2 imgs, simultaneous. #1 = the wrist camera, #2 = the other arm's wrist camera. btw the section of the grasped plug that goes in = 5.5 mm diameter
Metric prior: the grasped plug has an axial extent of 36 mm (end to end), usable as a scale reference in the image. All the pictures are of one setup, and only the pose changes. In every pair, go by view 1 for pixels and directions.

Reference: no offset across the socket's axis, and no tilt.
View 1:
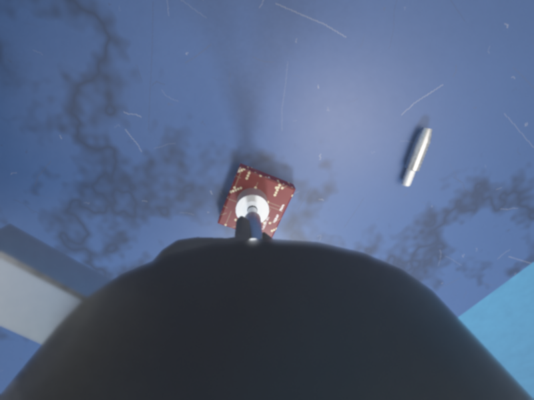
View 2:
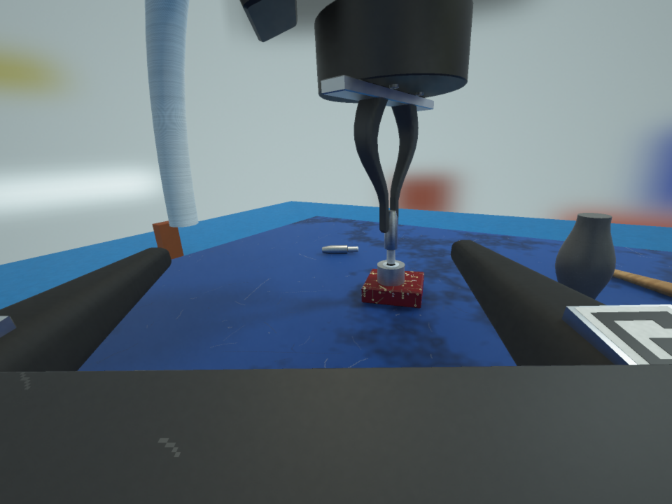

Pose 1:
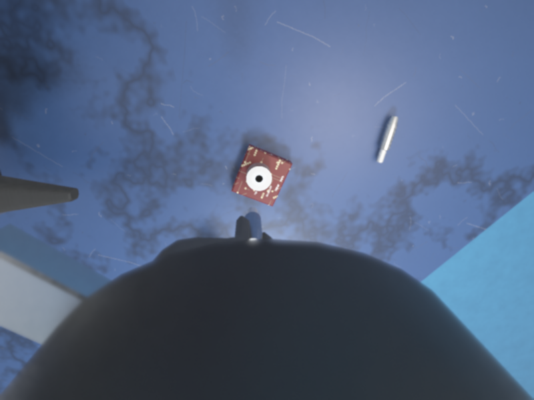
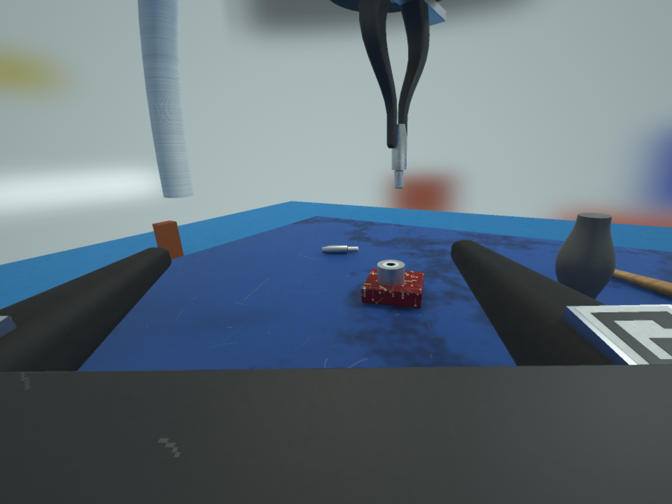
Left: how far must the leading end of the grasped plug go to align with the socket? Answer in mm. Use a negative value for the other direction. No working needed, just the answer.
-5.5

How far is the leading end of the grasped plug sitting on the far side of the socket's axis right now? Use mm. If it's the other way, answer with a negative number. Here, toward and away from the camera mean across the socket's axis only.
2.7

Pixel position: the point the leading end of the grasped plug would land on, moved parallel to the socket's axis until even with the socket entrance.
(251, 182)

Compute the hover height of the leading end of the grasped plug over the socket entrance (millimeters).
51.0

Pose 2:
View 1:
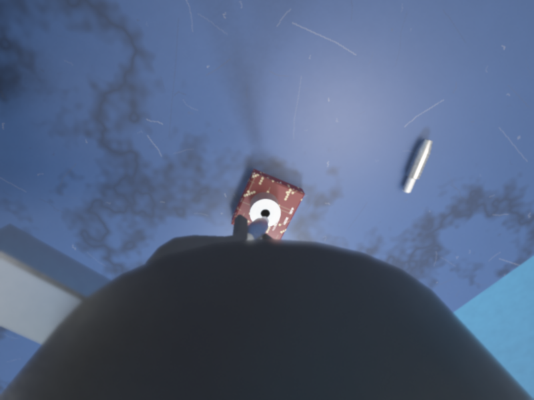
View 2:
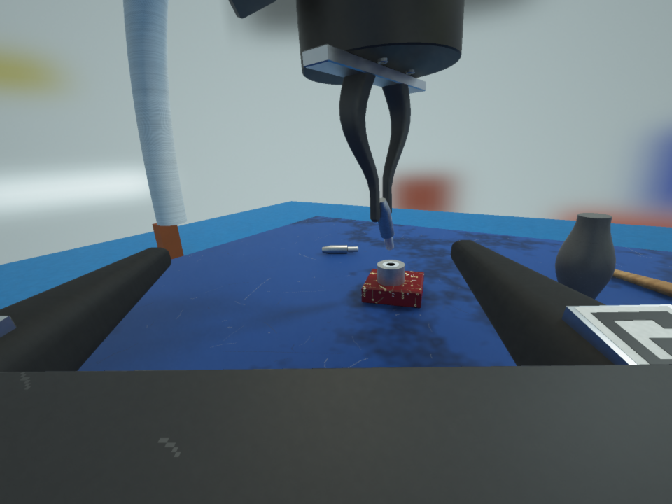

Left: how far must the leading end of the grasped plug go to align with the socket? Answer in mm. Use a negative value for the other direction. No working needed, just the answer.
-0.9

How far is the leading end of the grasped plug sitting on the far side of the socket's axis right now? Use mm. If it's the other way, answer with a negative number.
-1.0

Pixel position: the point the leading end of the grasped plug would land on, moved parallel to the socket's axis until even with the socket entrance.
(263, 212)

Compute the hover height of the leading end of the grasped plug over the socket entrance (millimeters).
11.7

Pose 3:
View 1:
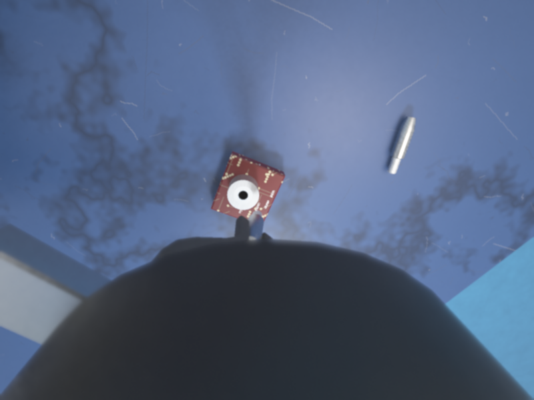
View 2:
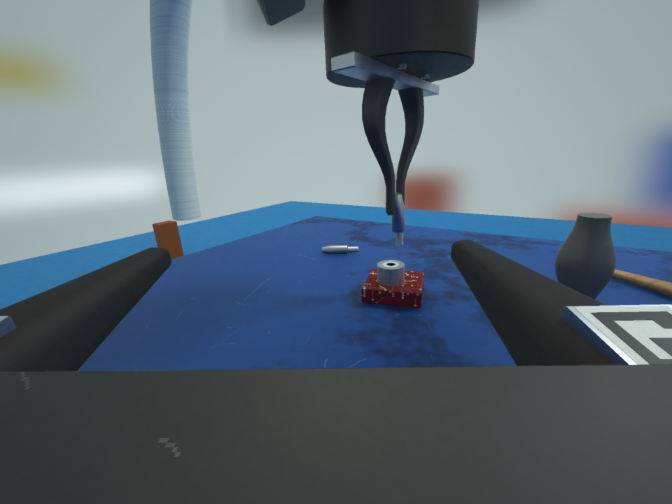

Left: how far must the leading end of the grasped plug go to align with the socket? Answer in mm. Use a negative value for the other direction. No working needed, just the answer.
8.0

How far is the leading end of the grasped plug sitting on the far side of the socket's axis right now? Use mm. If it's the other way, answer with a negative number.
7.6

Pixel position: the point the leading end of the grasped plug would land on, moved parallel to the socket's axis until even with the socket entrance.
(256, 207)

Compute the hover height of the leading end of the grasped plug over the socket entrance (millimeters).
10.7

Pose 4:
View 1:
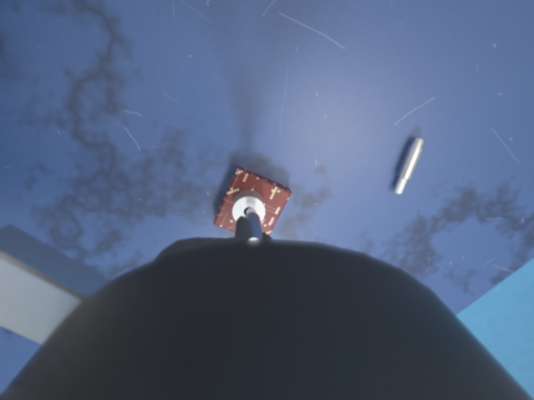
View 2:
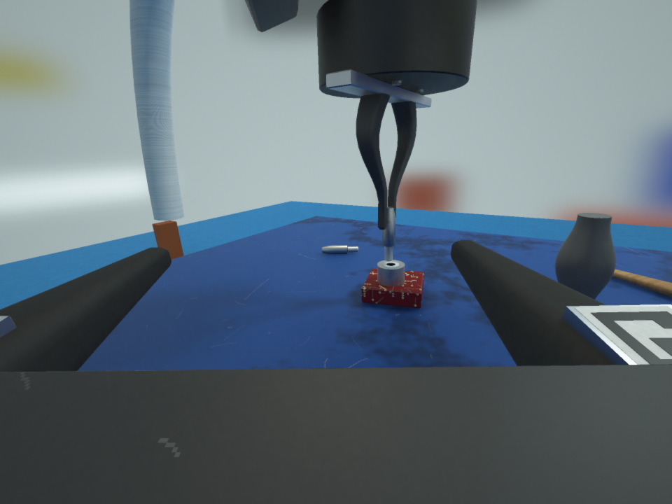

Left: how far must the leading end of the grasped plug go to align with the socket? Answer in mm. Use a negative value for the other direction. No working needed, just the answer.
1.5

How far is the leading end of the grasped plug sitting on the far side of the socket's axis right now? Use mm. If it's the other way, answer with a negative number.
-1.1

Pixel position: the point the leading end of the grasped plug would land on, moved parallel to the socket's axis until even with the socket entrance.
(251, 209)

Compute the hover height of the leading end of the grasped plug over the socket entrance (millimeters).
2.4
